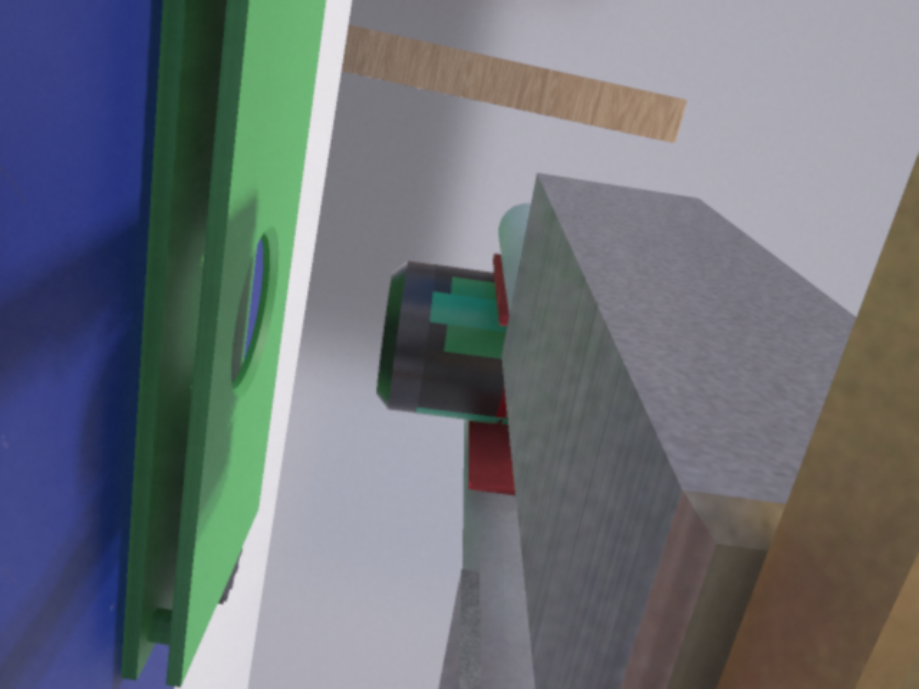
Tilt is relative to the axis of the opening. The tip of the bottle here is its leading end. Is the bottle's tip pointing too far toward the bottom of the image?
Yes
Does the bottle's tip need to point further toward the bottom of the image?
No
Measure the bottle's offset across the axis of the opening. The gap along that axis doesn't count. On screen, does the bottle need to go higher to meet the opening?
No
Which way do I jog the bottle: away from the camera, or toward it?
away
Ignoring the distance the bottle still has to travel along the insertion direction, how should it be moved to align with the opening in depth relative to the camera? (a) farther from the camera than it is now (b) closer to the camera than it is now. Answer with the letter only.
a
